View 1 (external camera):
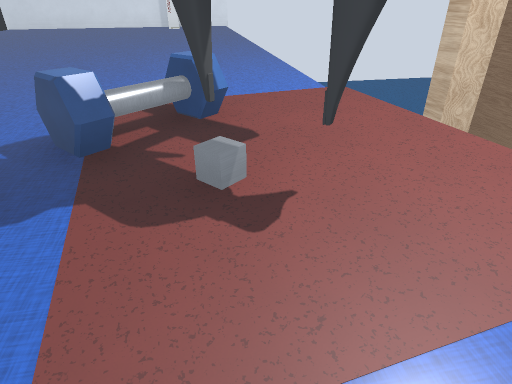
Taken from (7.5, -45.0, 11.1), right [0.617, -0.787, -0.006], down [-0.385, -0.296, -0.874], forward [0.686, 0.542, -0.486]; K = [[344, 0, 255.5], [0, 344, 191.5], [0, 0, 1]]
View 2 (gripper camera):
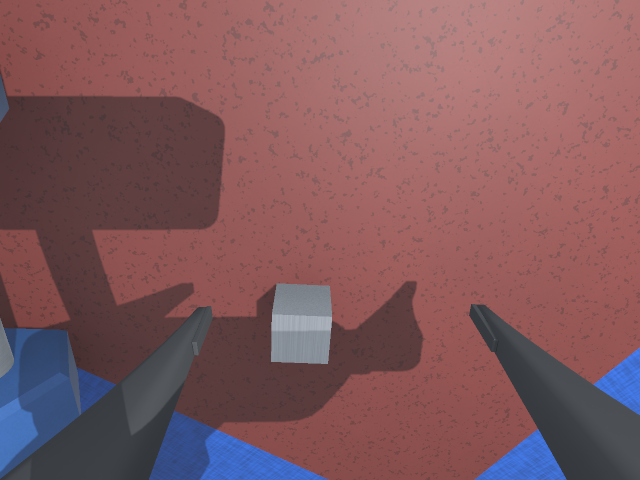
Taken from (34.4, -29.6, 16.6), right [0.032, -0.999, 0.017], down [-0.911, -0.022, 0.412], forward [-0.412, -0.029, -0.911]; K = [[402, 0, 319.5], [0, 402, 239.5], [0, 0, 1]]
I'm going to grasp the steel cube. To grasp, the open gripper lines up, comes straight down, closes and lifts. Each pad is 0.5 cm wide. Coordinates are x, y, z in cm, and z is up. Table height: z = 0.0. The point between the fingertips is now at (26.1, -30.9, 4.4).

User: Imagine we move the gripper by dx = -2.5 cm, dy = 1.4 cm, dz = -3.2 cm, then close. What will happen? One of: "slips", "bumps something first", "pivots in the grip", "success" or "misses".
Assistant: success

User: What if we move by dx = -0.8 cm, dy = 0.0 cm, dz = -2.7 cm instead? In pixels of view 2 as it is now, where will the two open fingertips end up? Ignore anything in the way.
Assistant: (228, 290) and (443, 288)

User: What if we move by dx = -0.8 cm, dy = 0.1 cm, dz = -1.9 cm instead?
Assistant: (222, 302) and (447, 300)
